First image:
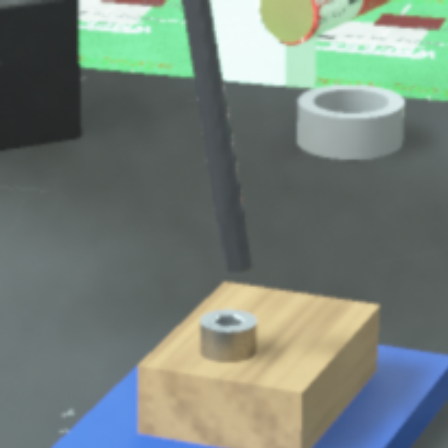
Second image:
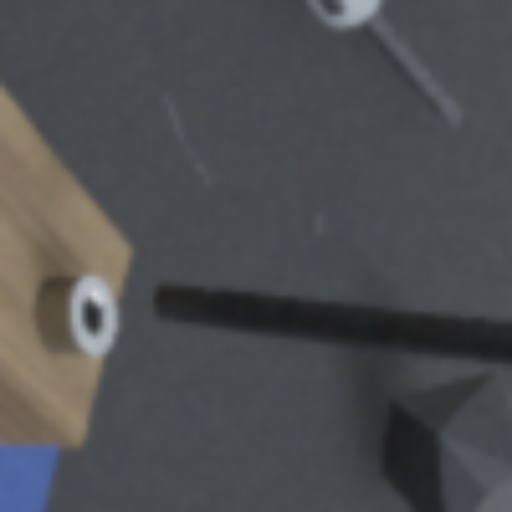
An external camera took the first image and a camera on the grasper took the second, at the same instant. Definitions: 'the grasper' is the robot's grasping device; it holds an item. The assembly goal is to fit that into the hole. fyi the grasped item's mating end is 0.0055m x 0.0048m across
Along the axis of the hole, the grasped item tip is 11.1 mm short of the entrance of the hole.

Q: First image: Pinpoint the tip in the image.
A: [238, 269]
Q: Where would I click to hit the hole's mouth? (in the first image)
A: [228, 320]
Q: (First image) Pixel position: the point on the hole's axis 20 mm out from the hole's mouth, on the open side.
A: [229, 224]
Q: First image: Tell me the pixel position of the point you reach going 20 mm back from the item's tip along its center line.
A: [223, 170]
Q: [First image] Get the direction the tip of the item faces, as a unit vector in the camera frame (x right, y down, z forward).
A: [0.17, 0.90, 0.41]
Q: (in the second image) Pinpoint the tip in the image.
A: [162, 300]
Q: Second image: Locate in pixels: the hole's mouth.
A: [93, 315]
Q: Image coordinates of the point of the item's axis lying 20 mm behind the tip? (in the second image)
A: [281, 317]
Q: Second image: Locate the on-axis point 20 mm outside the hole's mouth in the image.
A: [214, 311]
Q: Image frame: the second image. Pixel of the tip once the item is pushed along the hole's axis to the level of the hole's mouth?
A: [97, 303]
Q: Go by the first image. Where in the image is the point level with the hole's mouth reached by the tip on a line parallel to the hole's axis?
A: [238, 322]
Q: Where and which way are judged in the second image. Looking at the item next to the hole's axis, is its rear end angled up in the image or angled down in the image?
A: Down
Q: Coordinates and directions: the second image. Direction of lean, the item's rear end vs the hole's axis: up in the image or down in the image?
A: Down
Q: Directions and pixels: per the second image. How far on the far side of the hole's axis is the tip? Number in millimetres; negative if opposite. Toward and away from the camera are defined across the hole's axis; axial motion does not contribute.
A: 1.3
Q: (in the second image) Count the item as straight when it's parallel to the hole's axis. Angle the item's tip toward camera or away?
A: toward
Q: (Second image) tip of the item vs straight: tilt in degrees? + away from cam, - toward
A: +6.2°
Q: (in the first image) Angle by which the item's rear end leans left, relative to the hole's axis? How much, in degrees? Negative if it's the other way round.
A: 9.5
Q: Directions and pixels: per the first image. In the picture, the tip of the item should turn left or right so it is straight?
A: left
